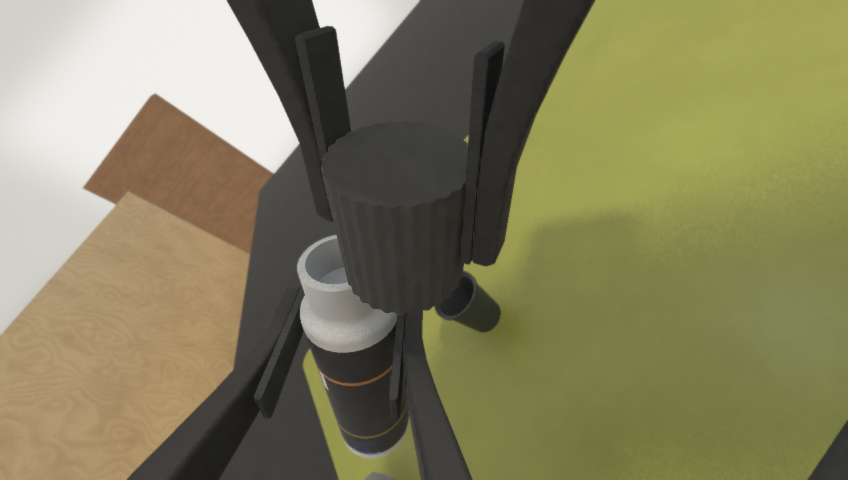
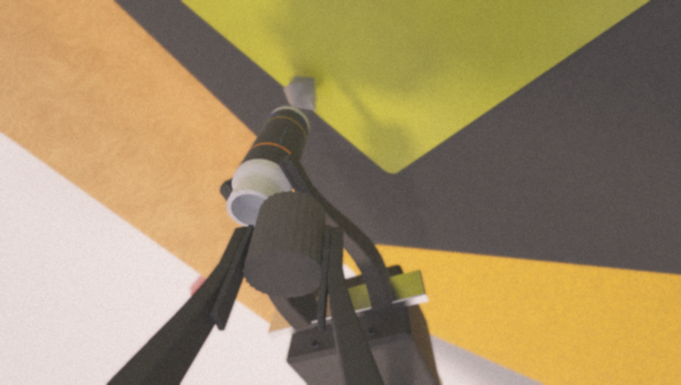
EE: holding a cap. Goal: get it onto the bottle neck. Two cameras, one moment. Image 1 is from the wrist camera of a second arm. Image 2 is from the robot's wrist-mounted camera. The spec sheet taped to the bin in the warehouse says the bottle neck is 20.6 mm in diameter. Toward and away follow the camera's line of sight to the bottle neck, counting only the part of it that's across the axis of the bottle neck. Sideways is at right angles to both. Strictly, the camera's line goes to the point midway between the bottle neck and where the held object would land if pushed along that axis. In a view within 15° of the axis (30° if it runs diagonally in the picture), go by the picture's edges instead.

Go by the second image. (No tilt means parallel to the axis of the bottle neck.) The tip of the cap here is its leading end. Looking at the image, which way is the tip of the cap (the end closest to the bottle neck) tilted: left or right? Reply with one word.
left

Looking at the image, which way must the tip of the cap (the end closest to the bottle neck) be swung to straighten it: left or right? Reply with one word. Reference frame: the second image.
right

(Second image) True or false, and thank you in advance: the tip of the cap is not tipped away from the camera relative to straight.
True

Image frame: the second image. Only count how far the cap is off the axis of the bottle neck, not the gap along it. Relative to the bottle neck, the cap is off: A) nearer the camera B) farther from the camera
A

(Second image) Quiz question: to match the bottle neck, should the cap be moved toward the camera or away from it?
Away from it

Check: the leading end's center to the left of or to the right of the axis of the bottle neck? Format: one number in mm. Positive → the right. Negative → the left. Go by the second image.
15.9

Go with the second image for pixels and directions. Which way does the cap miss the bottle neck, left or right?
right
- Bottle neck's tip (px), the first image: (340, 259)
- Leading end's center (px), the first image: (405, 265)
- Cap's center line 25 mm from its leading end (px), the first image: (400, 171)
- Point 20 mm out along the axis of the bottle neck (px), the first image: (325, 188)
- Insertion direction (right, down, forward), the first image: [0.00, 0.77, 0.64]
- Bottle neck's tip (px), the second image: (251, 210)
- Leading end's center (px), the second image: (292, 216)
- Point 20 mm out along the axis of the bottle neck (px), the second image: (236, 246)
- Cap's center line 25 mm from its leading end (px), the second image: (285, 268)
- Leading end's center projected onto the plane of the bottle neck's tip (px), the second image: (294, 209)
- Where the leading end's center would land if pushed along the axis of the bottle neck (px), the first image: (405, 277)

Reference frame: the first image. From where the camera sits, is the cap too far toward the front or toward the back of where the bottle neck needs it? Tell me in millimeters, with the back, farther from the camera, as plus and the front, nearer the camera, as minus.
-9.9 mm

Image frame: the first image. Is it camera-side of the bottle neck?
Yes.

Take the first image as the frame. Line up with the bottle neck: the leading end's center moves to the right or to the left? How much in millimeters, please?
Left, 14.5 mm
